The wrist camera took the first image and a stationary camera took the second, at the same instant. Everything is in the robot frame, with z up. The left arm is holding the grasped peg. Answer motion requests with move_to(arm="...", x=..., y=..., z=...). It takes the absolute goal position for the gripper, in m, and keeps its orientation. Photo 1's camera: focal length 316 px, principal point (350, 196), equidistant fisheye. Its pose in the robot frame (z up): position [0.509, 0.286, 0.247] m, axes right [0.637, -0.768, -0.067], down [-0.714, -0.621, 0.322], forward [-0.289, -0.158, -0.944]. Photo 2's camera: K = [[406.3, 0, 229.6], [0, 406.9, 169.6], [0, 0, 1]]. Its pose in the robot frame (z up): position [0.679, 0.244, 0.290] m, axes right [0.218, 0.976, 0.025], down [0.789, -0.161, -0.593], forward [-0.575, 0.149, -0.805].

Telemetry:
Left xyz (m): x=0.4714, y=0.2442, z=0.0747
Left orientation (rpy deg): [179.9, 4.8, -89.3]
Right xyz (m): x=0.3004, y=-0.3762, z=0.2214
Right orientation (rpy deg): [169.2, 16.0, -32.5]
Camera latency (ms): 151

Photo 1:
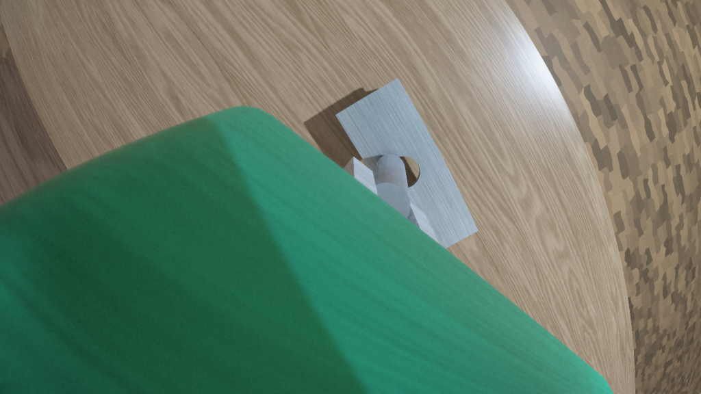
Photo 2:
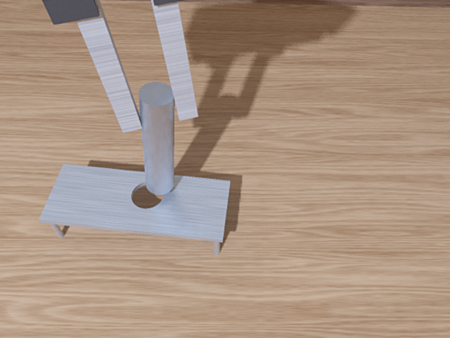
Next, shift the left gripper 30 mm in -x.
move_to(arm="left", x=0.4414, y=0.2442, z=0.0747)
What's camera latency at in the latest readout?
151 ms
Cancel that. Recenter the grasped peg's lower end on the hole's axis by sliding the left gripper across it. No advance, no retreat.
move_to(arm="left", x=0.4752, y=0.2318, z=0.0747)
